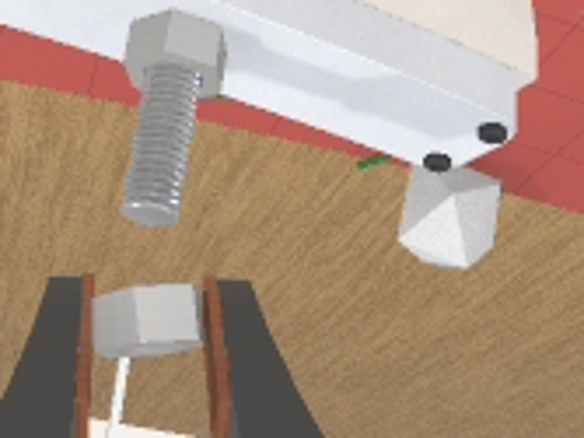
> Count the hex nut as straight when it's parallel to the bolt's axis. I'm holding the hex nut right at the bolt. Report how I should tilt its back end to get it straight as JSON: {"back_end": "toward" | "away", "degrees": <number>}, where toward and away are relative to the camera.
{"back_end": "toward", "degrees": 4.6}
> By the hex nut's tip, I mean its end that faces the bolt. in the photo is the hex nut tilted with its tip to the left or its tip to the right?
left
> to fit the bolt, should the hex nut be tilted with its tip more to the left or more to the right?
right
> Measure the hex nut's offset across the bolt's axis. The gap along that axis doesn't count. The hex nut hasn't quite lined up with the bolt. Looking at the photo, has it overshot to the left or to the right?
It has overshot to the right.
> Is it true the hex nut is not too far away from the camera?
Yes
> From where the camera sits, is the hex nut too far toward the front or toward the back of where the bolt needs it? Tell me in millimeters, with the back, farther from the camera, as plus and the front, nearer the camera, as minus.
-3.3 mm
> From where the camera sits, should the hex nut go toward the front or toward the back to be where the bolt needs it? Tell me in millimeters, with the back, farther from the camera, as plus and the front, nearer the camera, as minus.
+3.3 mm
